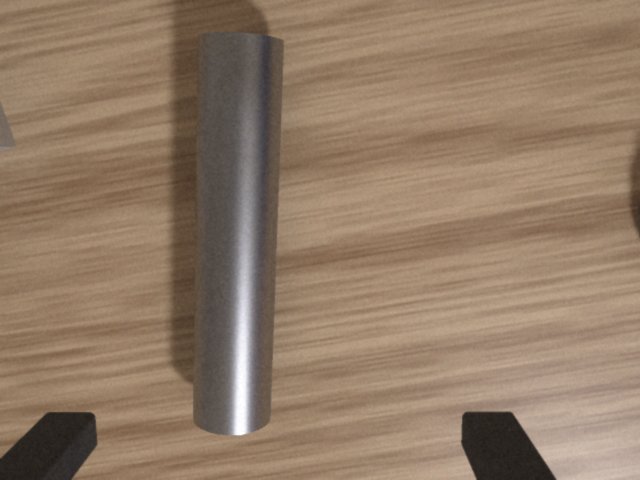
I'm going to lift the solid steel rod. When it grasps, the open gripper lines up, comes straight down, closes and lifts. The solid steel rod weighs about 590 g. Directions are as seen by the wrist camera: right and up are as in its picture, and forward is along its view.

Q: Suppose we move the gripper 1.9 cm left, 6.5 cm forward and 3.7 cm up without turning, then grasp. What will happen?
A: The fingers miss it, and close on air.

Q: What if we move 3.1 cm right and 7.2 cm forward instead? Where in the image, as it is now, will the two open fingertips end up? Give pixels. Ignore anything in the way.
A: [283, 357] and [510, 357]
